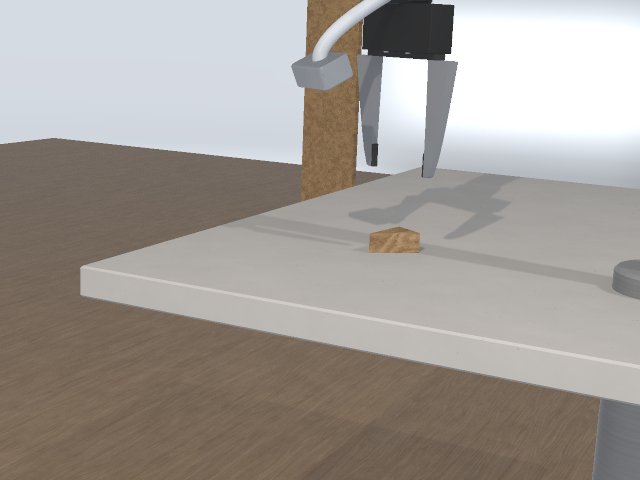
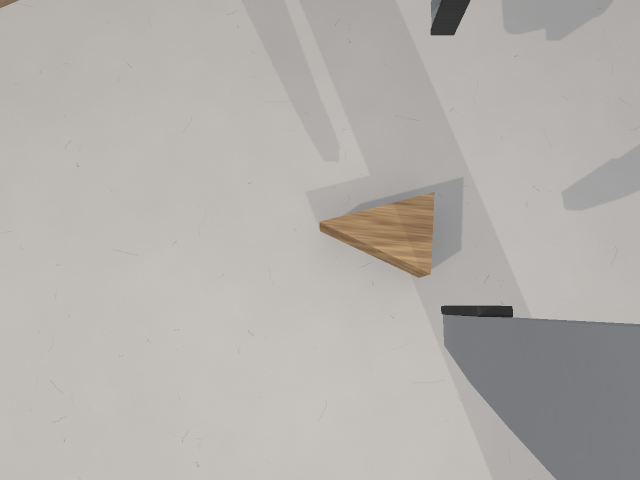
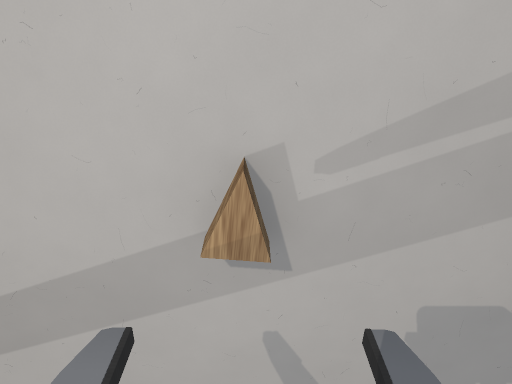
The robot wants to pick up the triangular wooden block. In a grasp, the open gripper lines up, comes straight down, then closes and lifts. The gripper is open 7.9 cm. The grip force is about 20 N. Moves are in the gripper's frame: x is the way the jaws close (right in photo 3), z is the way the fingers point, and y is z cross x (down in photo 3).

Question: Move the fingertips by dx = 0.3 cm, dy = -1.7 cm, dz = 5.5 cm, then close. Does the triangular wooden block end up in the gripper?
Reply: No.
